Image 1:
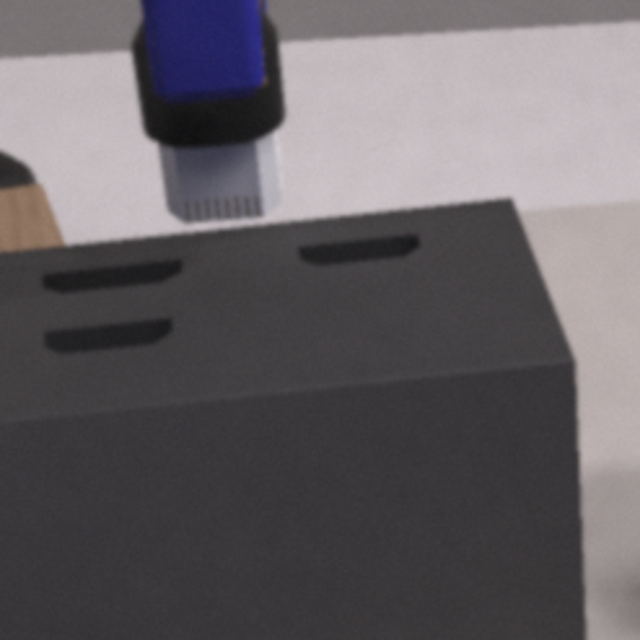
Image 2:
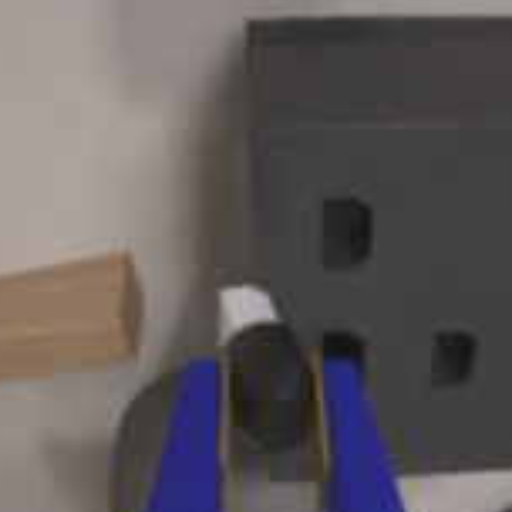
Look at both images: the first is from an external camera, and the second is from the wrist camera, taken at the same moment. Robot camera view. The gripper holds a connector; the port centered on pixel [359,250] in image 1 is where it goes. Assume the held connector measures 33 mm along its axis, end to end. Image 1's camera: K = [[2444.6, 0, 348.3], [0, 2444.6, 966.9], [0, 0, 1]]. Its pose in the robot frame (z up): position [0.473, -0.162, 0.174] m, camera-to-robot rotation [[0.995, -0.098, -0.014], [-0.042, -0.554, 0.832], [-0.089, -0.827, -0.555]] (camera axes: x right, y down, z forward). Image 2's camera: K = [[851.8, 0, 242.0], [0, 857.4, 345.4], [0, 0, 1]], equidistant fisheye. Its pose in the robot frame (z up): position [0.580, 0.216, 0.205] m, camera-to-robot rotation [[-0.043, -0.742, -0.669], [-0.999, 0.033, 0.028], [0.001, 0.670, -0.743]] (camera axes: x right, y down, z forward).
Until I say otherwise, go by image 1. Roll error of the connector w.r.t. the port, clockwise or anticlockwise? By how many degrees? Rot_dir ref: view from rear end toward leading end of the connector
3° clockwise
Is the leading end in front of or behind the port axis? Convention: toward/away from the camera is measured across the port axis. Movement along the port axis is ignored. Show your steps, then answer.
Image 1: leading end at [224, 204], port at [359, 250]
Image 2: leading end at [243, 319], port at [346, 234]
Let g be the gap along the axis, d the offset away from image 1's camera, and s the offset to the right in image 1
s ≈ -19.7 mm
In image 1 it looks 8.8 mm out along the axis: 0.95 g + 0.3 d + 0.01 s = 8.8
In image 2 it looks -25.3 mm across the axis (right is positive): -0.99 d + 0.16 s = -25.3
Solving: g = 2.4 mm, d = 22.4 mm
Answer: behind
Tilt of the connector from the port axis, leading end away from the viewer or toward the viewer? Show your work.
If it were straight, the connector would be seen about 74° from end-on
It's seen about 60° from end-on
Its rear end leans 74 - 60 = 14° toward the viewer, so its leading end points away from the viewer
Answer: away
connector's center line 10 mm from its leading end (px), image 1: [217, 145]
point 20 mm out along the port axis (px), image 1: [347, 113]
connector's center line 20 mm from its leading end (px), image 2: [266, 380]
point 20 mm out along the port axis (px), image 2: [357, 295]
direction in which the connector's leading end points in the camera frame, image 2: [-0.23, -0.64, 0.73]
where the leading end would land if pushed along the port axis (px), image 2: [243, 312]
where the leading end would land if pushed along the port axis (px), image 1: [226, 219]
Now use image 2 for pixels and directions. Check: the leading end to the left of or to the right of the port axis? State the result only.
left
